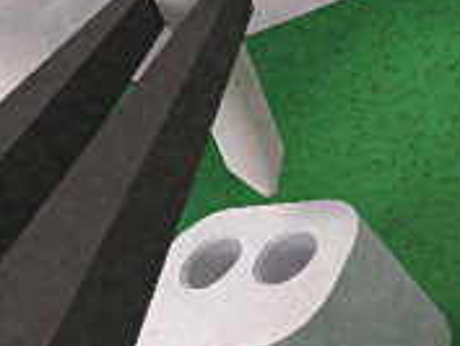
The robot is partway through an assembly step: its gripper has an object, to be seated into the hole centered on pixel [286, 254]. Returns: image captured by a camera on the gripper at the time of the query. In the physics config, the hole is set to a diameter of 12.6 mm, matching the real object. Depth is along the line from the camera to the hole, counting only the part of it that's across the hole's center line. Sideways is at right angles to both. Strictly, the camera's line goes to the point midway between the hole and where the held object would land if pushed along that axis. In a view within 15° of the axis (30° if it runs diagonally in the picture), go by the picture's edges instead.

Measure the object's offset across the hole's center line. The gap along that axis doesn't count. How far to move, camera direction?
20.3 mm toward the camera.
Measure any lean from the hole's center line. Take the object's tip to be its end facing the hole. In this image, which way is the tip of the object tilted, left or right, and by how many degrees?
Left, 14.5 degrees
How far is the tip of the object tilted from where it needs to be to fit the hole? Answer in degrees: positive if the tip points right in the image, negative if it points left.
-14.5°
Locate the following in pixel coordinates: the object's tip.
(269, 191)
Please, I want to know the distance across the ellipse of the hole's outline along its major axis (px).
70 px
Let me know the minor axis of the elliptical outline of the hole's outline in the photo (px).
38 px
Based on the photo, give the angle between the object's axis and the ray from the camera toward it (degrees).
51.0°
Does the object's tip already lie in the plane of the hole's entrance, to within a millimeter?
Yes
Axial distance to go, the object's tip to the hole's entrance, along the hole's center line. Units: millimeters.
0.6 mm
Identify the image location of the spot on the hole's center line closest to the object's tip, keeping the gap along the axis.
(284, 253)
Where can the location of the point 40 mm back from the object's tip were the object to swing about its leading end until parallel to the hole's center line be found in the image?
(143, 51)
